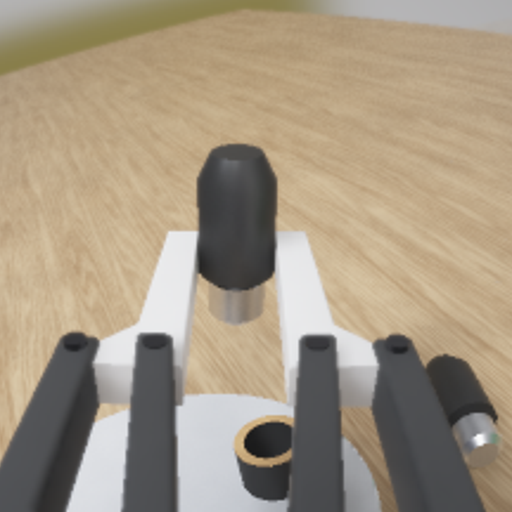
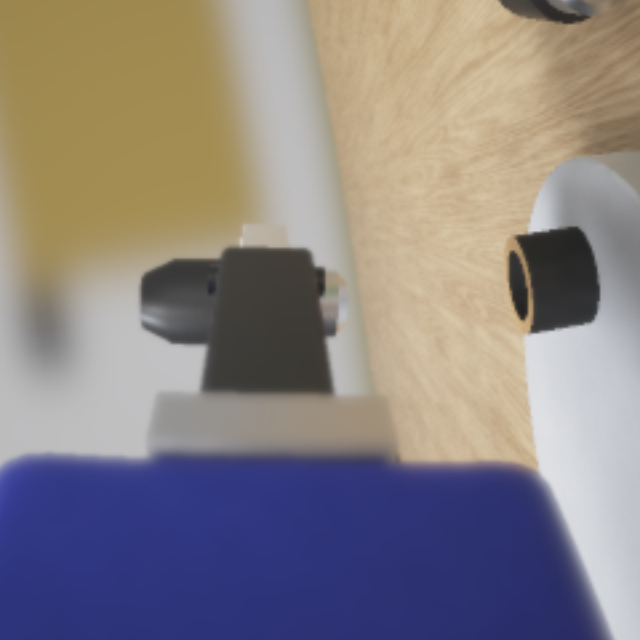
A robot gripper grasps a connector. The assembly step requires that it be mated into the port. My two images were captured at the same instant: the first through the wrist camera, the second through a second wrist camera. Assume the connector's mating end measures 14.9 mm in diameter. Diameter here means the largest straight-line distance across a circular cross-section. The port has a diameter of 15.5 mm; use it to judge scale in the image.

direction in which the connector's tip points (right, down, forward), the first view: [0.03, 0.90, 0.44]
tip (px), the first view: (236, 314)
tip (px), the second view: (344, 304)
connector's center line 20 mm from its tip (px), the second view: (256, 302)
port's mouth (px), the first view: (270, 439)

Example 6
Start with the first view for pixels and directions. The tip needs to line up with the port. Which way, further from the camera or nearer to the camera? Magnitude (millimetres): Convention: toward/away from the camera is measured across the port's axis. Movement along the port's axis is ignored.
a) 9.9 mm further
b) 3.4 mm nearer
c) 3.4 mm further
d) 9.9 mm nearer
d

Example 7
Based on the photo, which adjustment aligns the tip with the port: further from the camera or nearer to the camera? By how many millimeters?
9.9 mm nearer

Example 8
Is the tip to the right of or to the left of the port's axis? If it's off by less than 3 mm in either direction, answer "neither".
neither

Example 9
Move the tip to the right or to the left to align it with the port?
right
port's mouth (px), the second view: (517, 285)
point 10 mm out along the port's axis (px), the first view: (264, 414)
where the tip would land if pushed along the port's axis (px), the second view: (505, 278)
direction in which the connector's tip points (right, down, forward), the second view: [1.00, 0.02, -0.06]

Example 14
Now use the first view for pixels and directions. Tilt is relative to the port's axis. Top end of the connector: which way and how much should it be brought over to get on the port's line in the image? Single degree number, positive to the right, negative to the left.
-11°
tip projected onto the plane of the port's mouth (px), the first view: (259, 418)
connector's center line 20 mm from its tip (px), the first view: (236, 248)
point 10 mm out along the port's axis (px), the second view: (474, 292)

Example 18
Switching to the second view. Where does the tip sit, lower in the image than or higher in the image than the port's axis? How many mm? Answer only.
2.0 mm higher

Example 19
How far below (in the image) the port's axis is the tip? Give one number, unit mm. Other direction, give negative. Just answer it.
-2.0

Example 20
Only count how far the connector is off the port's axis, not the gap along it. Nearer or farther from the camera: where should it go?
nearer

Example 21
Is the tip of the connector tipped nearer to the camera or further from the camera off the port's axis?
further

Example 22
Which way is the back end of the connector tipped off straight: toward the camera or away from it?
The back end is tipped toward the camera.
